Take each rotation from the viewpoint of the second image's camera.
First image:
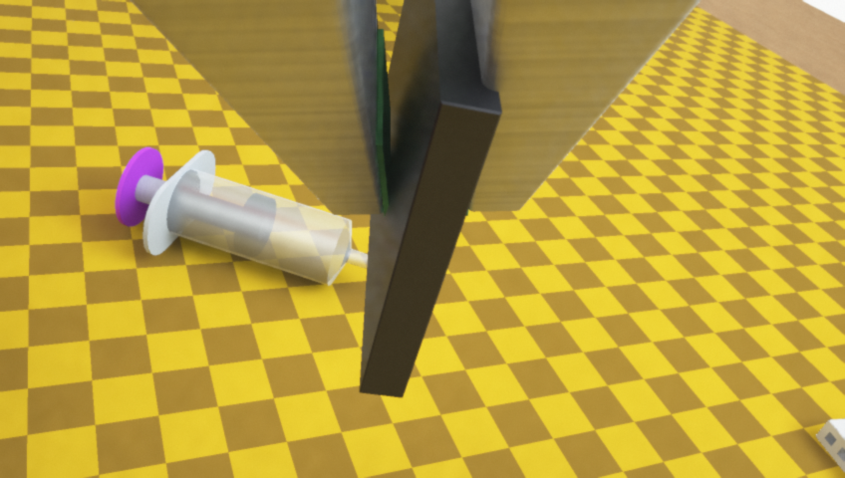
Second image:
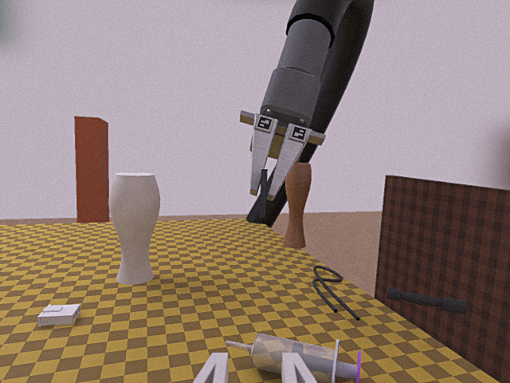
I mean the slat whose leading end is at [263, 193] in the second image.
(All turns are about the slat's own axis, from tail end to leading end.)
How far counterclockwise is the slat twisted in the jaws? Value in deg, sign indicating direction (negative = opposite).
+14
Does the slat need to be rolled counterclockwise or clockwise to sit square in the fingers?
Clockwise
